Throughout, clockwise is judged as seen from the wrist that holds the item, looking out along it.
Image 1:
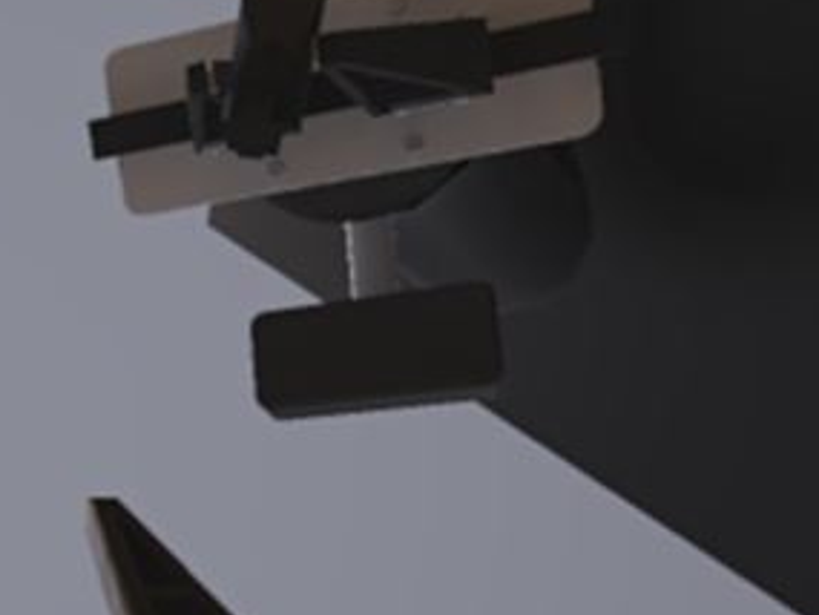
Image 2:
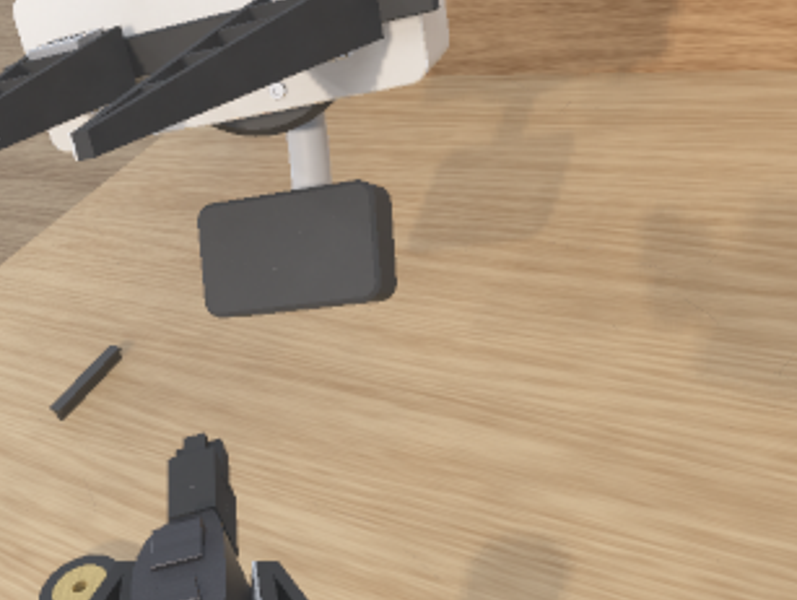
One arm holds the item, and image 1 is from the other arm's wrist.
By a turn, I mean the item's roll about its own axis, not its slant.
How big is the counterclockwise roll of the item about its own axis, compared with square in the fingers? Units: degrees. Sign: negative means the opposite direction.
+19
